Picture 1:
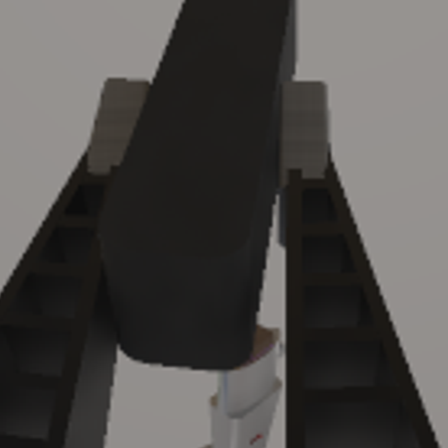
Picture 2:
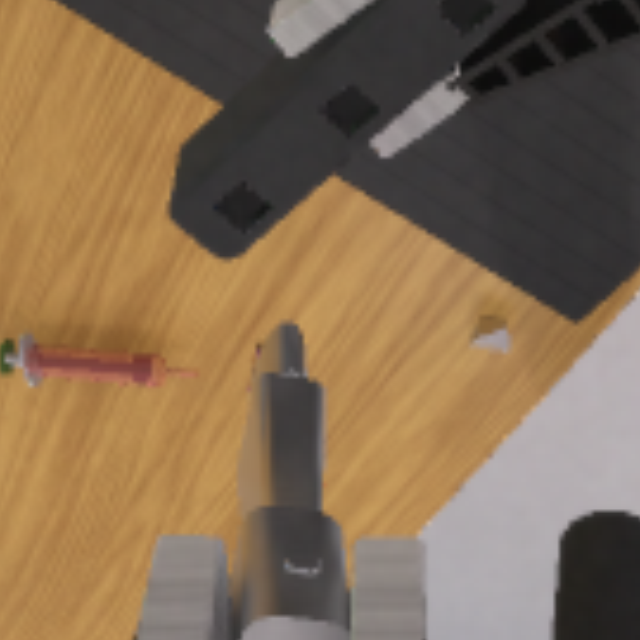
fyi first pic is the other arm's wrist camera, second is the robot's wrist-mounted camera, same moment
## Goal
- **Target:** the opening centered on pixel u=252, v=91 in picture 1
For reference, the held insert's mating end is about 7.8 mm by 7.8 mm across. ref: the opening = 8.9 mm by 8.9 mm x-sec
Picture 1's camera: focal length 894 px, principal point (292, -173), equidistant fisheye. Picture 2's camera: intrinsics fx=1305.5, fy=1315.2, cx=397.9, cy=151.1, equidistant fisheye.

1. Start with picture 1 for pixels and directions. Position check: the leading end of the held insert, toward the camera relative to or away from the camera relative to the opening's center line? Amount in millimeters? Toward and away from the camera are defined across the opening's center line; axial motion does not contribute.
Toward, 12 mm

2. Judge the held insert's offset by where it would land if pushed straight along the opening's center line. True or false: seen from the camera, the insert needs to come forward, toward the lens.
False

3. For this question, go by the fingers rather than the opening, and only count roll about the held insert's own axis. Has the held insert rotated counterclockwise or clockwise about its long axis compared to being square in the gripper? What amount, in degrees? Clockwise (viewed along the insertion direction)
Unclear from this view: somewhere between 38 deg clockwise and 5 deg clockwise. I'd look again from closer, or from another side.

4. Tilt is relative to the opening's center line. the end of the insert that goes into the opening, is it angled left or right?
right

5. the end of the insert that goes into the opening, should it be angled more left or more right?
left

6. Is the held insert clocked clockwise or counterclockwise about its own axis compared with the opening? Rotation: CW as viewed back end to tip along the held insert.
Counterclockwise

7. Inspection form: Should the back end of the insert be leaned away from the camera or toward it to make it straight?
The back end should be leaned 8° away from the camera.

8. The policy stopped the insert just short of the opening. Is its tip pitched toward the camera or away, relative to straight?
Its tip is pitched away from the camera.
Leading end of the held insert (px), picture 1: (253, 333)
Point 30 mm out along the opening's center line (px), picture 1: (254, 193)
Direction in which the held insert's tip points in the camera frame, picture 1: [0.10, -0.98, -0.18]
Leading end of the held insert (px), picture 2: (276, 365)
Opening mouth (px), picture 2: (243, 207)
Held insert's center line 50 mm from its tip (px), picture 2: (284, 538)
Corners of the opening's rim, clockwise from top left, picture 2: (214, 207), (242, 181), (272, 207), (244, 233)
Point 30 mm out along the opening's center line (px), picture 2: (235, 284)
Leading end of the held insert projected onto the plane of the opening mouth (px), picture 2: (285, 173)
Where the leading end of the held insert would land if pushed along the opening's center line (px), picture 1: (247, 125)

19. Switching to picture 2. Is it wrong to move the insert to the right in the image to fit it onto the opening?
Yes

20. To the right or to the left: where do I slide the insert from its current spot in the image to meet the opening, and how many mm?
To the left, 8 mm
